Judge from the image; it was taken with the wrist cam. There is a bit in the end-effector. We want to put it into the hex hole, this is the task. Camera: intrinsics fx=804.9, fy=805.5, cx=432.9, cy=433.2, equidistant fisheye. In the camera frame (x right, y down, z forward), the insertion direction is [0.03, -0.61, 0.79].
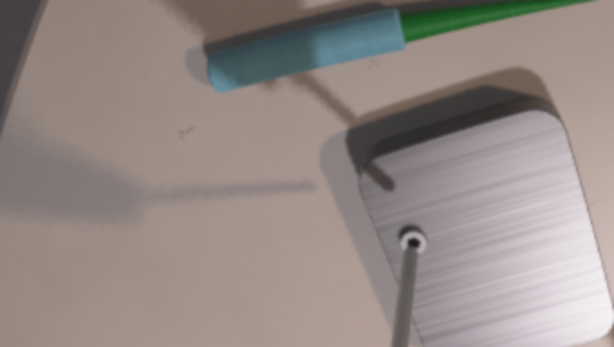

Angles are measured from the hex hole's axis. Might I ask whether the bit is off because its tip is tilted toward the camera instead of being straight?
Yes
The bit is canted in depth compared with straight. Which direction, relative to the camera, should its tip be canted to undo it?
Away from the camera
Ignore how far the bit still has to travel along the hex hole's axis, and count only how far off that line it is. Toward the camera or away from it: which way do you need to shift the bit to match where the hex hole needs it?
Away
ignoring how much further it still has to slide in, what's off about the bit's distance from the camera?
it's too close
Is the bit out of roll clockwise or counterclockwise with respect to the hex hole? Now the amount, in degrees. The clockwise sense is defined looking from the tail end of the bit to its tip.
Unclear from this view: somewhere between 26° clockwise and 9° counterclockwise. A closer look or another angle would help.
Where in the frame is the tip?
[410, 251]
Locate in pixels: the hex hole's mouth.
[413, 243]
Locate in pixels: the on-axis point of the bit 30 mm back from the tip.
[401, 331]
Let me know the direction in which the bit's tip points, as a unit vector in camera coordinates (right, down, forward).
[0.05, -0.74, 0.68]
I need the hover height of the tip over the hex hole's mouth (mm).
16.5 mm
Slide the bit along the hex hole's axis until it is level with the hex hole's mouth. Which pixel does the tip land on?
[414, 225]
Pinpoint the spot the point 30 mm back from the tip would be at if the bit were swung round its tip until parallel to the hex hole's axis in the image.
[403, 312]
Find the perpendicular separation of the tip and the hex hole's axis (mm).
5.3 mm
